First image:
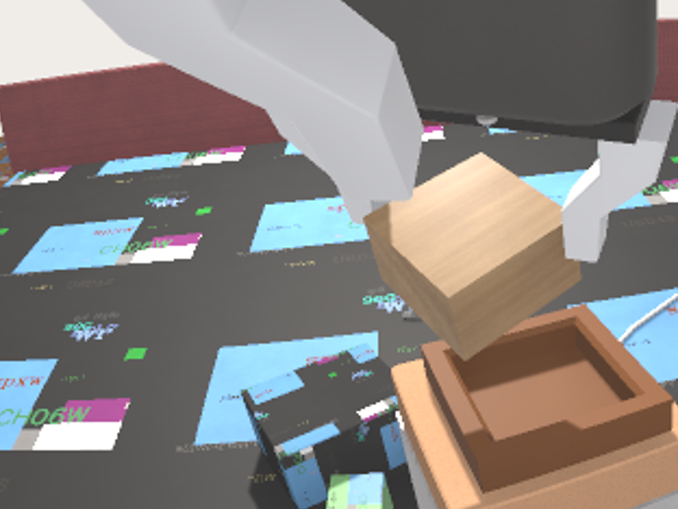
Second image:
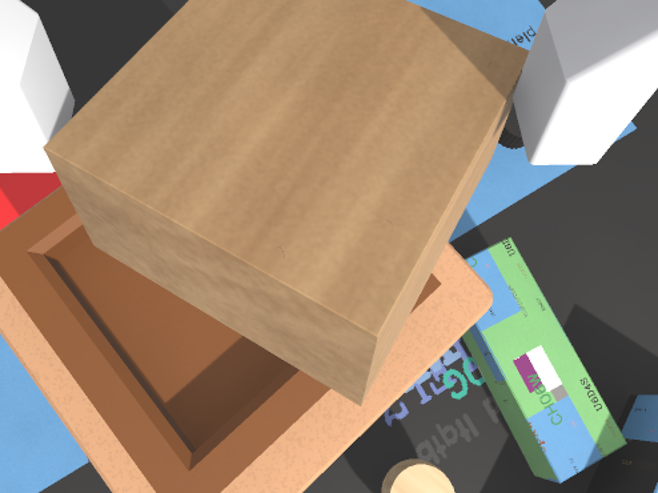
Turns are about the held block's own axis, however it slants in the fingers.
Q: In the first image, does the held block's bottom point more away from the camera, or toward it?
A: Away

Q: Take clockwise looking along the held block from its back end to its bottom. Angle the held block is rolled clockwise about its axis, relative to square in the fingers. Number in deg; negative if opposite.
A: +32

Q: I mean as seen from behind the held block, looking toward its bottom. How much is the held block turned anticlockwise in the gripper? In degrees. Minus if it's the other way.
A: -32

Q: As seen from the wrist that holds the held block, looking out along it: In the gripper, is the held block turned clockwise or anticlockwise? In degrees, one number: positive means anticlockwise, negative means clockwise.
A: -32

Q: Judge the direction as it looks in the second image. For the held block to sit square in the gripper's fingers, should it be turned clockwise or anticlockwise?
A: Anticlockwise
